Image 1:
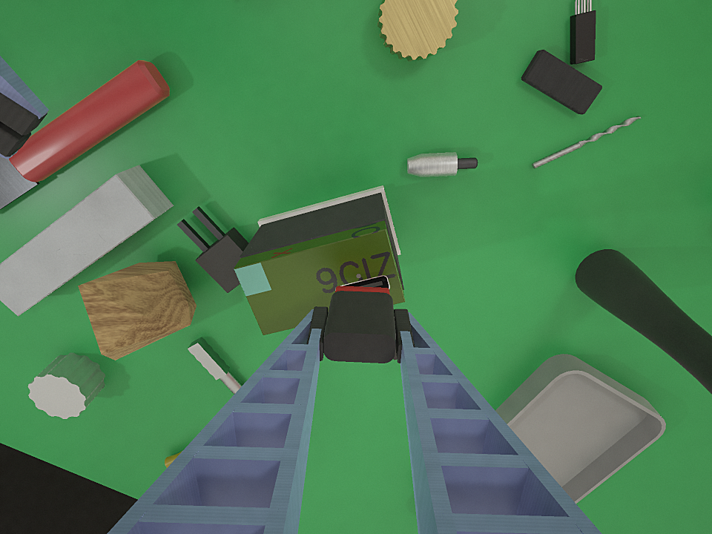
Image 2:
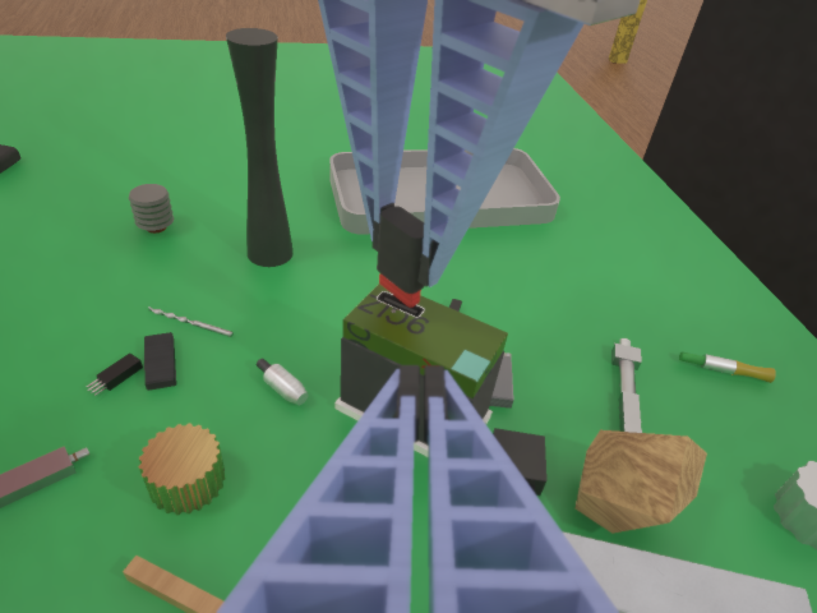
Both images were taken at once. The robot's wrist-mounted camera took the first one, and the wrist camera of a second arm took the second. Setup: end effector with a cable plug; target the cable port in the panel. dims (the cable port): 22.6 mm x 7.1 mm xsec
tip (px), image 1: (362, 293)
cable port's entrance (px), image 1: (362, 288)
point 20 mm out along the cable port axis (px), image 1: (362, 312)
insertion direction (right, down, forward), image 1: [0.01, -0.41, 0.91]
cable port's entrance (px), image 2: (400, 304)
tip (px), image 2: (398, 292)
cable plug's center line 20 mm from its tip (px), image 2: (402, 258)
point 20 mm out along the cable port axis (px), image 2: (403, 270)
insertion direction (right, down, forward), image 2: [-0.09, 0.74, 0.66]
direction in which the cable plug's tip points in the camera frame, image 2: [-0.09, 0.72, 0.69]
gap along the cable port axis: 8.4 mm
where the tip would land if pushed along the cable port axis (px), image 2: (397, 305)
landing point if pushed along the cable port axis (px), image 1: (362, 284)
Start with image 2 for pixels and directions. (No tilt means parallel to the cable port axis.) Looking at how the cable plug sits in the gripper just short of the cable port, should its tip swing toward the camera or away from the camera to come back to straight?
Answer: Its tip should swing 2° toward the camera.
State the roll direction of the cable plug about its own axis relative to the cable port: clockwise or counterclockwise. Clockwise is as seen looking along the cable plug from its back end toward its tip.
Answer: clockwise
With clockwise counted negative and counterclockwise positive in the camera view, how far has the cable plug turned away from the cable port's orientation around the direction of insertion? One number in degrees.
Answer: -17°
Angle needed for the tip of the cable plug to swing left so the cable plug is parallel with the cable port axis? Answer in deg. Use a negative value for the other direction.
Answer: 0
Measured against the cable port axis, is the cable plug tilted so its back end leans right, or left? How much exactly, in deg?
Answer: 0°
